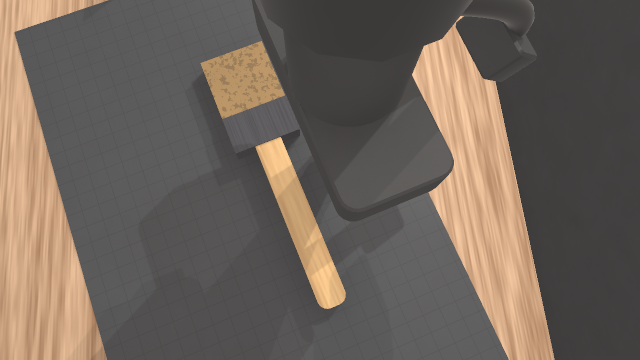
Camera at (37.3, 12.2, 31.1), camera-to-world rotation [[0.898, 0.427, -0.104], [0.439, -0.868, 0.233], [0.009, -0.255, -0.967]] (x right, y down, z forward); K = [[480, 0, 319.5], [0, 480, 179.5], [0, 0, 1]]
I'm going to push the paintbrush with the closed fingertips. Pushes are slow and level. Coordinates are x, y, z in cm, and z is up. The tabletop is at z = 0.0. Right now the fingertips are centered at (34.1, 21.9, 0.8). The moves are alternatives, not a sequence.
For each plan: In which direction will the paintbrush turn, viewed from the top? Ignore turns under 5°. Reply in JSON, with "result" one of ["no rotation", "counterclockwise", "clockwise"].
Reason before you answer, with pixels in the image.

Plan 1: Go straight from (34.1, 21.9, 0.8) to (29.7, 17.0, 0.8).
Center of mass: (270, 147)
Path: (337, 149) to (243, 186)
Looking along the push, its line passes 1.9 cm left of the center of mass.
Pushing on the left turns it clockwise.
Answer: {"result": "clockwise"}

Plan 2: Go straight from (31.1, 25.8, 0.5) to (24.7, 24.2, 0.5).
Center of mass: (270, 147)
Path: (321, 85) to (230, 67)
Looking along the push, its line passes 5.2 cm right of the center of mass.
Pushing on the right turns it counterclockwise.
Answer: {"result": "counterclockwise"}

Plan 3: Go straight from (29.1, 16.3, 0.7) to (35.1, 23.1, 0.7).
Center of mass: (270, 147)
Path: (230, 191) to (358, 141)
Looking along the push, its line passes 1.9 cm right of the center of mass.
Pushing on the right turns it counterclockwise.
Answer: {"result": "counterclockwise"}

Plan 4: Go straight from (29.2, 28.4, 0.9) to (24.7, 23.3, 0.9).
Center of mass: (270, 147)
Path: (314, 41) to (223, 74)
Looking along the push, its line passes 6.1 cm right of the center of mass.
Pushing on the right turns it counterclockwise.
Answer: {"result": "counterclockwise"}

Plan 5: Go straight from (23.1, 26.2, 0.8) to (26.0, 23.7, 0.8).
Center of mass: (270, 147)
Path: (223, 32) to (241, 78)
The line of the push goes through the center of mass.
That leaves almost no lever to turn it.
Answer: {"result": "no rotation"}

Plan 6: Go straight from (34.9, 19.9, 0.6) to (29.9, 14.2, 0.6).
Center of mass: (270, 147)
Path: (335, 182) to (226, 226)
Looking along the push, its line passes 3.8 cm left of the center of mass.
Pushing on the left turns it clockwise.
Answer: {"result": "clockwise"}

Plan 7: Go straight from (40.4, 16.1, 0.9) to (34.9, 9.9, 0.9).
Center of mass: (270, 147)
Path: (387, 271) to (262, 325)
Looking along the push, its line passes 10.4 cm left of the center of mass.
Pushing on the left turns it clockwise.
Answer: {"result": "clockwise"}

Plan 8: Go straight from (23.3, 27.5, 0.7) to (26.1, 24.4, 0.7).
Center of mass: (270, 147)
Path: (235, 20) to (249, 71)
Looking along the push, its line passes 0.1 cm left of the center of mass.
That leaves almost no lever to turn it.
Answer: {"result": "no rotation"}
